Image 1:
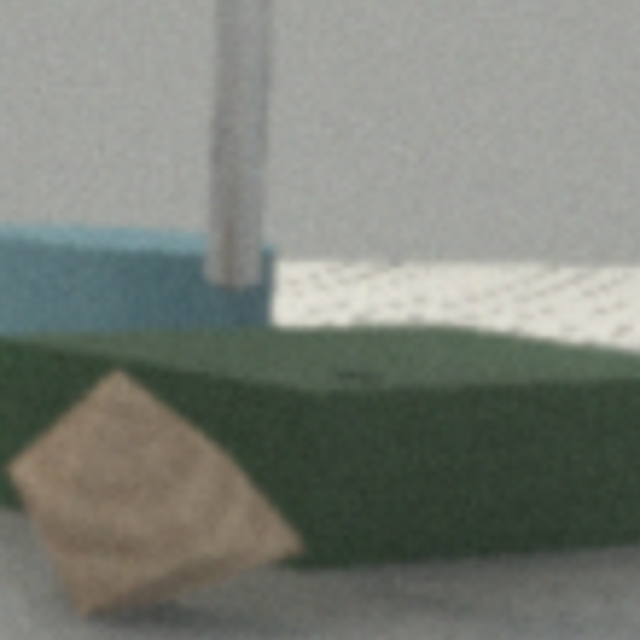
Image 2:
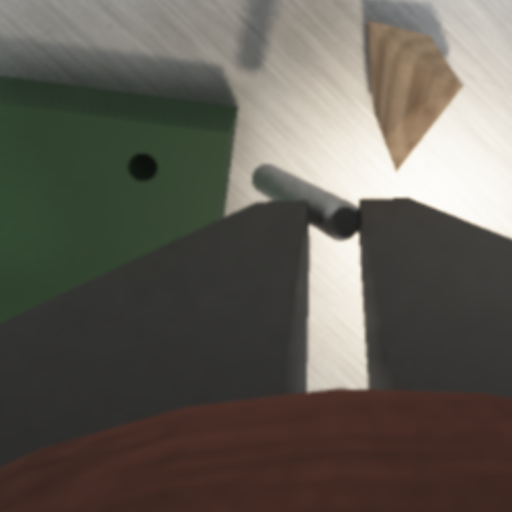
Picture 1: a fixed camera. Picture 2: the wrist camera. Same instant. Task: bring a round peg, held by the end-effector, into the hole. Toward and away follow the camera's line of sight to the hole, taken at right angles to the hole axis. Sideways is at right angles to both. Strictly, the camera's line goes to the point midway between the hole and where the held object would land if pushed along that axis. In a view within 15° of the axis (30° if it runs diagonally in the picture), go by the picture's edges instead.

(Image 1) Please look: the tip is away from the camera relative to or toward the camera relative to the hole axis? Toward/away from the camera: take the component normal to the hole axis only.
Toward

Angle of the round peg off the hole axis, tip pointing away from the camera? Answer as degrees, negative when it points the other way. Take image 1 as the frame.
21.9

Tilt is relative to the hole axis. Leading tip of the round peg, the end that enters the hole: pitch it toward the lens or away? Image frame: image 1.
Toward the lens

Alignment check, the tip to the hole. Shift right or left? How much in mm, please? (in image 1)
Right, 12 mm

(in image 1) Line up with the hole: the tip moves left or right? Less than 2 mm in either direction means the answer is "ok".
Right
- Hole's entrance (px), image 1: (358, 376)
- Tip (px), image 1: (232, 281)
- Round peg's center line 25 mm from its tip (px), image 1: (243, 29)
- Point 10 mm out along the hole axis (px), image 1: (365, 272)
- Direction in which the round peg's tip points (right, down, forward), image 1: [-0.03, 0.88, 0.47]
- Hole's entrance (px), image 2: (142, 167)
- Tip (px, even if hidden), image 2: (265, 178)
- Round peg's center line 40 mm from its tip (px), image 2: (343, 221)
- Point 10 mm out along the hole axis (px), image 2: (129, 188)
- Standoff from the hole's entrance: 10 mm
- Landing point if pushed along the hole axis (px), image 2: (269, 158)
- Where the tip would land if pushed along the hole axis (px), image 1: (226, 389)
